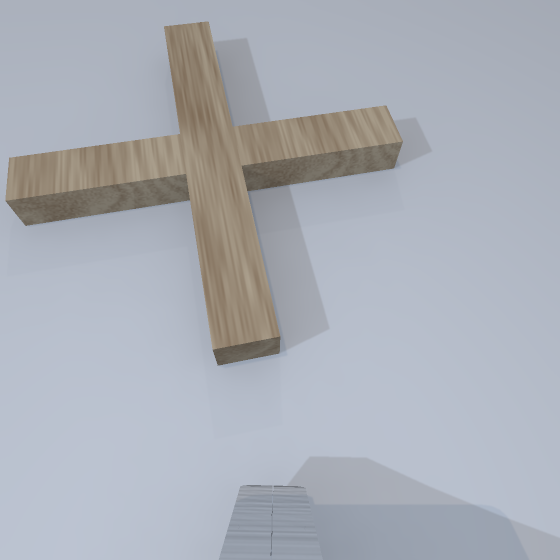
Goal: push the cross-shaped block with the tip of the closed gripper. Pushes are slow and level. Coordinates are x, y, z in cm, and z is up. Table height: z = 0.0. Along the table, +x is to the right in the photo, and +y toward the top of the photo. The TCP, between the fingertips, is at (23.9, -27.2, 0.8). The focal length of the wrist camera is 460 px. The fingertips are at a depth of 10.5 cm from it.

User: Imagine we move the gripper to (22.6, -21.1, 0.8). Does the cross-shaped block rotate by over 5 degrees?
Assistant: No.
